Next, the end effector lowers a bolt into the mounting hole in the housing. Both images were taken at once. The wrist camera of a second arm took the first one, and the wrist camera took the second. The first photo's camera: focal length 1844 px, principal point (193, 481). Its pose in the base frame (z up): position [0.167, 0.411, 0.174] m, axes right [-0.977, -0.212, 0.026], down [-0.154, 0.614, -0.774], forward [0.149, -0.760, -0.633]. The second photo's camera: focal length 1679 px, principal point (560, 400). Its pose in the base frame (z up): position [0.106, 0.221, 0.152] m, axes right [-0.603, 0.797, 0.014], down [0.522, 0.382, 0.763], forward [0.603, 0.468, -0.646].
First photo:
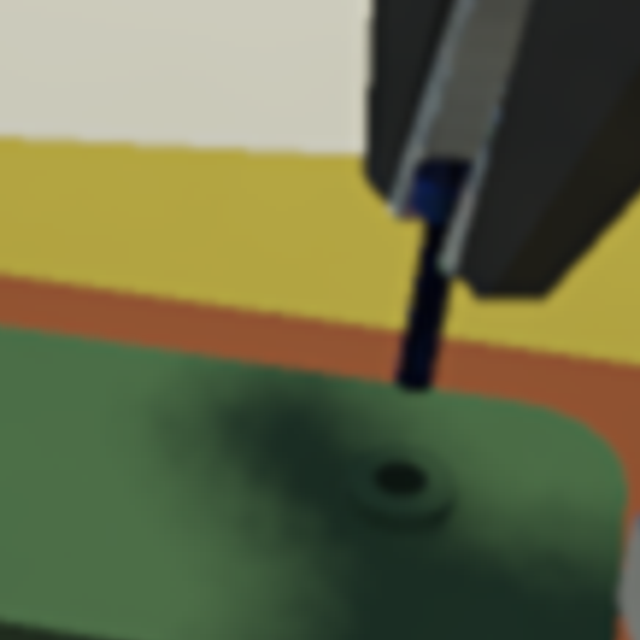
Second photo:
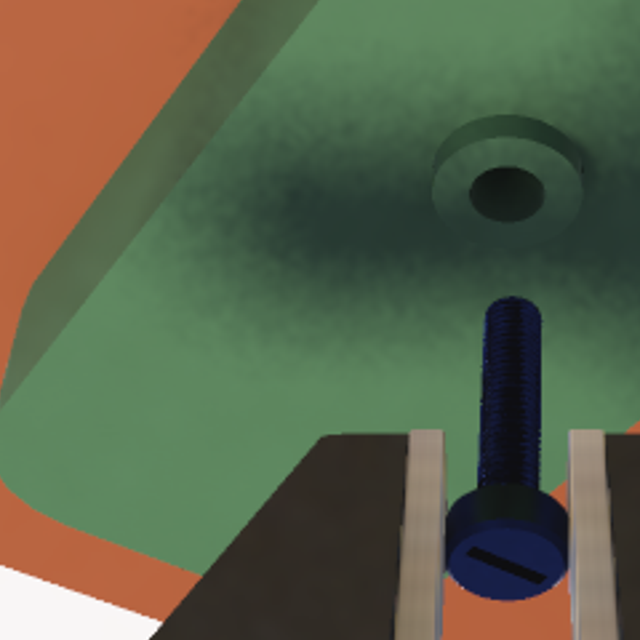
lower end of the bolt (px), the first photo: (413, 383)
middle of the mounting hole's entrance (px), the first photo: (401, 478)
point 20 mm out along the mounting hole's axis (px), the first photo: (422, 308)
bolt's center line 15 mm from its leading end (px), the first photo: (440, 243)
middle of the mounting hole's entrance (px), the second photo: (507, 194)
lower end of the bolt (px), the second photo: (513, 316)
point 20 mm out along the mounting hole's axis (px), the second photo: (505, 404)
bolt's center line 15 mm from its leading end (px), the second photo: (508, 479)
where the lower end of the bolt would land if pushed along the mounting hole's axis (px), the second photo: (513, 197)
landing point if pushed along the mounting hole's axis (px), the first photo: (401, 482)
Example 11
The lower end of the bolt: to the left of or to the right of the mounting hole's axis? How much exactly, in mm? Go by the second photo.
0 mm
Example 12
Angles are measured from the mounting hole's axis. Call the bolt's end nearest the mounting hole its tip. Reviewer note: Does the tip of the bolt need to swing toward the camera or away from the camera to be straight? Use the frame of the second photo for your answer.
The tip needs to swing 4° toward the camera.
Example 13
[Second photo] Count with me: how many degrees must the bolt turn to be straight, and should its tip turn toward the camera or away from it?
4 degrees, toward the camera.
